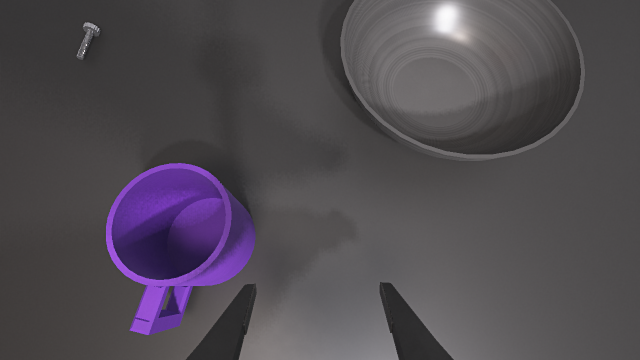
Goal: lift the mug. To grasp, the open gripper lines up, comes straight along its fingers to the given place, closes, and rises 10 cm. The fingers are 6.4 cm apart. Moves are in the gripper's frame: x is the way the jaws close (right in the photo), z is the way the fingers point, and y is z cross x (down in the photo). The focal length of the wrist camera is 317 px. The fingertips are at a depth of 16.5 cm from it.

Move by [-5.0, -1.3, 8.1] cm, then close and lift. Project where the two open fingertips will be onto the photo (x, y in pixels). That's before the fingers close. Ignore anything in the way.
[206, 199] and [293, 198]

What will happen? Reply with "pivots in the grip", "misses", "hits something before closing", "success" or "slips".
success

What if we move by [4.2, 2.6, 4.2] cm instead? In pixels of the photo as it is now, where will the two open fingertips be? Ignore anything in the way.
[332, 275] and [427, 274]

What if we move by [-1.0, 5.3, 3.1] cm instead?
[255, 320] and [351, 319]
